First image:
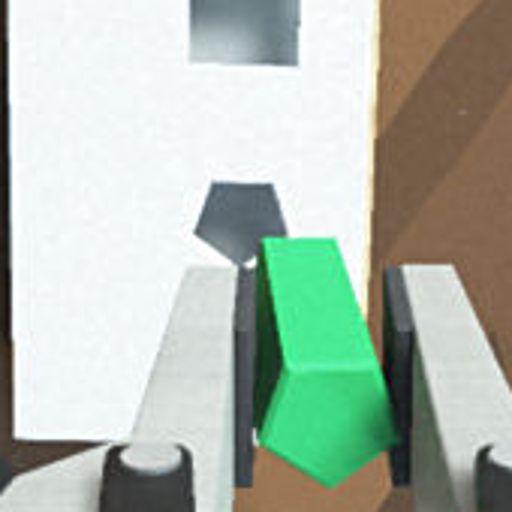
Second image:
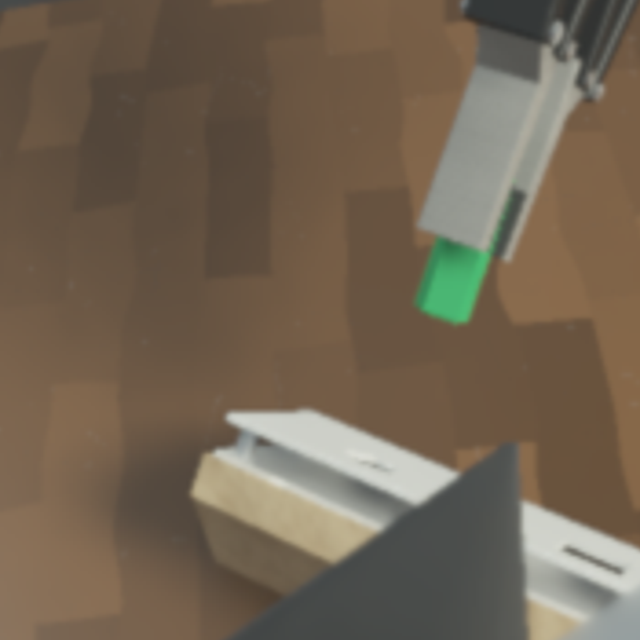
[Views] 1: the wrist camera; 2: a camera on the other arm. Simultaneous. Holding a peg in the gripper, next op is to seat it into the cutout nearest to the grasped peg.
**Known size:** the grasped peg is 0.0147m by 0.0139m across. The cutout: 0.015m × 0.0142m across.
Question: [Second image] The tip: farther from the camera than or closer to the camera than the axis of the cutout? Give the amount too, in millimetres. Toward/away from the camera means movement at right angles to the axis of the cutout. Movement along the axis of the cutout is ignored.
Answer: Closer, 10.2 mm

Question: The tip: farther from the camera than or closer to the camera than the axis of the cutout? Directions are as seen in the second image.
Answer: Closer

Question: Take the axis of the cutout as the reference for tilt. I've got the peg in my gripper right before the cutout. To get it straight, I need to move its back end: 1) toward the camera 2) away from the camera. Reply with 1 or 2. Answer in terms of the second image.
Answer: 2

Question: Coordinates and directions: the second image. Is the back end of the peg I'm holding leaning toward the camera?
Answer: Yes.

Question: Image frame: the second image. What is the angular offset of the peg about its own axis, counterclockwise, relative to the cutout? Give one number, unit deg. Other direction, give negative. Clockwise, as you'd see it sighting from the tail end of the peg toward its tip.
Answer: 1.6

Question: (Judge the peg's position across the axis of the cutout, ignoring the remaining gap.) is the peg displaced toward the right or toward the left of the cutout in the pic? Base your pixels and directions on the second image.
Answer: toward the right

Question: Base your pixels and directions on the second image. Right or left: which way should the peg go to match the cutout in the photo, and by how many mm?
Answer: Left, 3.4 mm

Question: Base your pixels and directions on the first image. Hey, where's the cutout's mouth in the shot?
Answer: [239, 224]

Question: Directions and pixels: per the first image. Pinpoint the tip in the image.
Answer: [299, 283]

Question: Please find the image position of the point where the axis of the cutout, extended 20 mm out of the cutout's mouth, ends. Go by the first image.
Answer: [235, 267]

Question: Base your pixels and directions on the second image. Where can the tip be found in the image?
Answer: [439, 315]

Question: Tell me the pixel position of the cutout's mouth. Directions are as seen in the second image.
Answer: [372, 461]

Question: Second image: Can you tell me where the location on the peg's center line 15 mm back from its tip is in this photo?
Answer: [458, 260]

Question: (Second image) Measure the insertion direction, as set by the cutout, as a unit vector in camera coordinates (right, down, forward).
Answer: [-0.35, 0.93, 0.14]

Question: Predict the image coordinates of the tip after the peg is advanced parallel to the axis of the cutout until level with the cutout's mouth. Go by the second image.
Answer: [382, 472]

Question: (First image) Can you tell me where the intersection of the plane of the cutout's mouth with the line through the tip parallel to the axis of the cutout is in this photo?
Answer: [296, 184]
